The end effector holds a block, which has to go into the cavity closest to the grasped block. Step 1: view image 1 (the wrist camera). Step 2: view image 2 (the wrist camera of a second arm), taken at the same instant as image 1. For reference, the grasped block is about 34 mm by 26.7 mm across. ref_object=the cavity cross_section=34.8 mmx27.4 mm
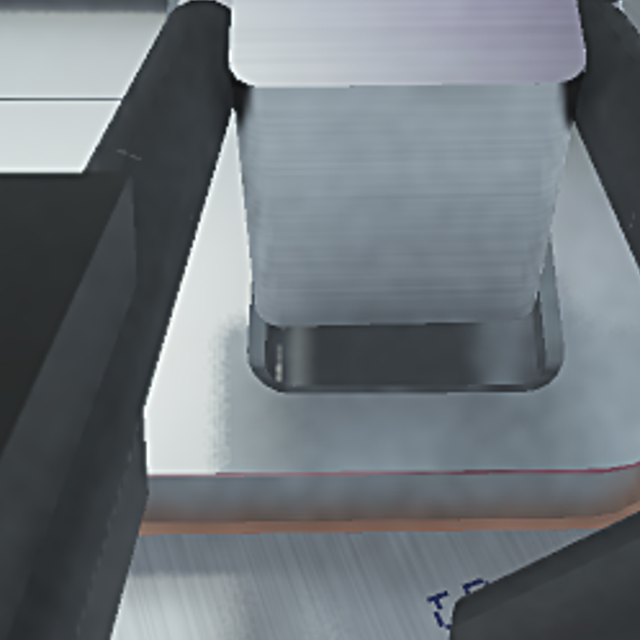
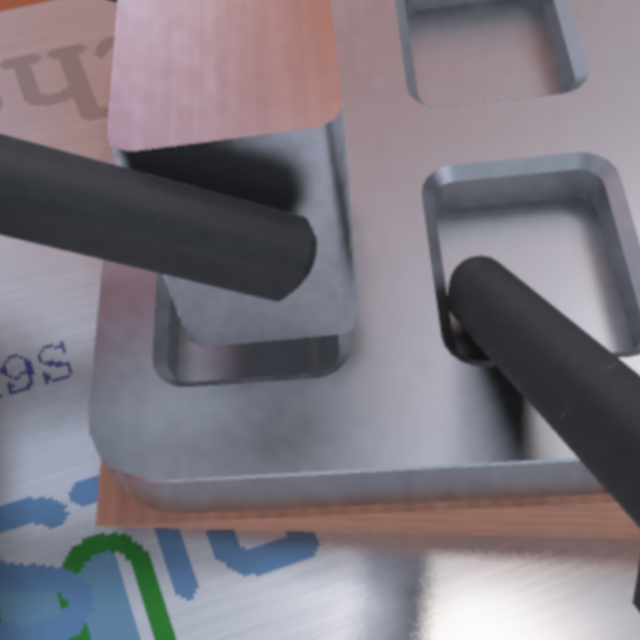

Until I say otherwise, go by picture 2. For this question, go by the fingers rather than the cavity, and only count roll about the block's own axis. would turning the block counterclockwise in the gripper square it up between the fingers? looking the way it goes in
no
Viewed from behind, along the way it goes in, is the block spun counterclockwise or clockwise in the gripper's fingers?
counterclockwise
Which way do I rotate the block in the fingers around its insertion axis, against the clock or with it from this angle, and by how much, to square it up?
With the clock, 1.6°
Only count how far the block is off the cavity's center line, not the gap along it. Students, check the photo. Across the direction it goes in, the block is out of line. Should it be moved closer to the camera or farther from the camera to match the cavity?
Closer
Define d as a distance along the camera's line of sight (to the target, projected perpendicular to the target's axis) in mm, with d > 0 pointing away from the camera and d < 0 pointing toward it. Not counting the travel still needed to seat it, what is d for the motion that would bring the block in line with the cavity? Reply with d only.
-0.9
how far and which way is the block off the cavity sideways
4.0 mm right
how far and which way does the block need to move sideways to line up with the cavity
4.0 mm left
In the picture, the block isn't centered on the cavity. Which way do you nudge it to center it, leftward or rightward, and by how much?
Leftward, 4.0 mm
